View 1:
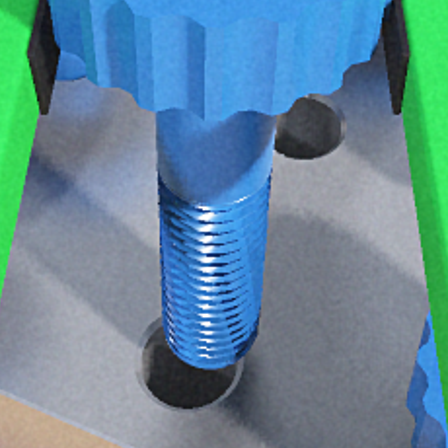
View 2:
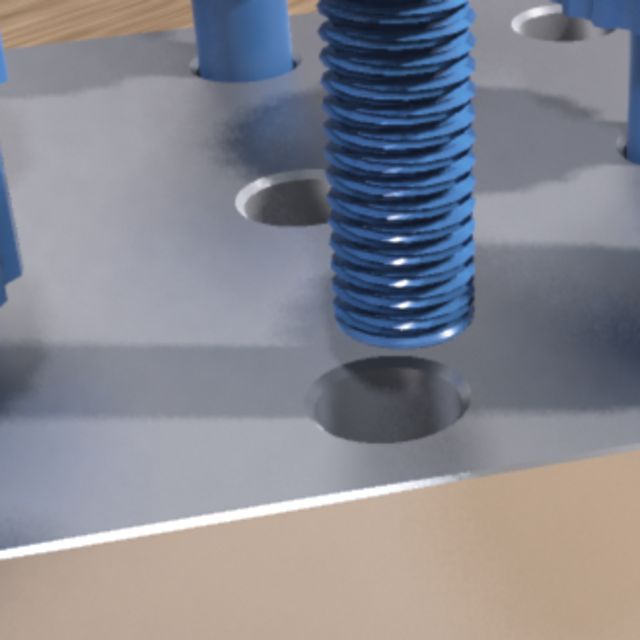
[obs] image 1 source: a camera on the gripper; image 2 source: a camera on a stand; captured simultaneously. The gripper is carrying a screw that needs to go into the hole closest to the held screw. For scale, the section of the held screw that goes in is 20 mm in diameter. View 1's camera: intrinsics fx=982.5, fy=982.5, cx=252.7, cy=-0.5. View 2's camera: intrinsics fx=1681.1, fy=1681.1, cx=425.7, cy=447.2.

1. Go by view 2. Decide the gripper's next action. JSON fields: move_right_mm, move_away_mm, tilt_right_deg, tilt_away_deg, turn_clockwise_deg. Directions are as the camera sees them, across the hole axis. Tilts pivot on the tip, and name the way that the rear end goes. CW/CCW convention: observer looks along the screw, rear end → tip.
{"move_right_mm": -3.0, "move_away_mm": -4.1, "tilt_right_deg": -2, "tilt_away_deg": -1, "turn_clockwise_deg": 0}
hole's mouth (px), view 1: [189, 357]
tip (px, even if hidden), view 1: [210, 325]
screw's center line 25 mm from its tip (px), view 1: [212, 259]
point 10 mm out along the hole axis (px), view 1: [187, 334]
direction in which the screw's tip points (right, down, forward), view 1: [-0.04, 0.73, 0.68]
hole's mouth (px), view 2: [387, 397]
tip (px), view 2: [404, 317]
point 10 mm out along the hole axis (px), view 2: [383, 335]
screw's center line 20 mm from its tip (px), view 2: [401, 182]
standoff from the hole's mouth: 10 mm
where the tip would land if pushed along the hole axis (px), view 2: [408, 381]
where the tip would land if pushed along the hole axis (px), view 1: [211, 350]
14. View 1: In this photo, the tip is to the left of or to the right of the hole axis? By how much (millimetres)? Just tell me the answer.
5 mm right
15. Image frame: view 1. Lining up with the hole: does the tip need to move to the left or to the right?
left
